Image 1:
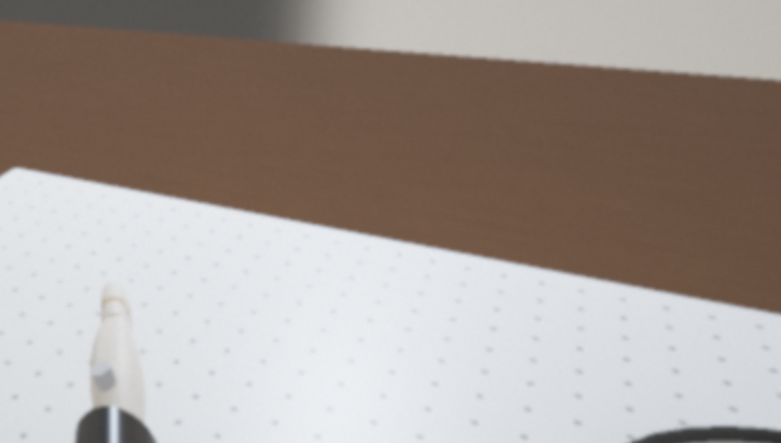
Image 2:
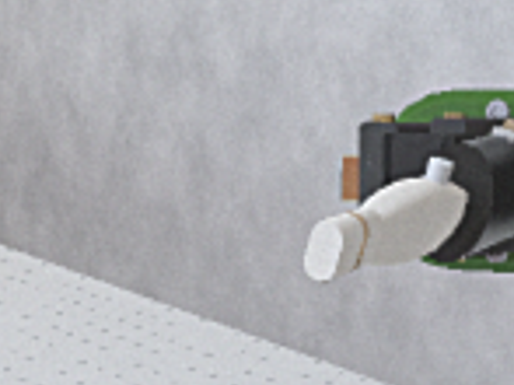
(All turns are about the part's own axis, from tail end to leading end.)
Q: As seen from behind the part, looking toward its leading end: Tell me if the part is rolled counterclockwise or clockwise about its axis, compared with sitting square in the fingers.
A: counterclockwise
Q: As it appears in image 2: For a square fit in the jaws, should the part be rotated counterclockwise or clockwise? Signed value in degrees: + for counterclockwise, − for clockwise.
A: 19
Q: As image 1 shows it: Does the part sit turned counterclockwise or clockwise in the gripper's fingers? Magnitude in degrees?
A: counterclockwise, 19 degrees
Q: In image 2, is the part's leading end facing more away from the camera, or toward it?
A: toward
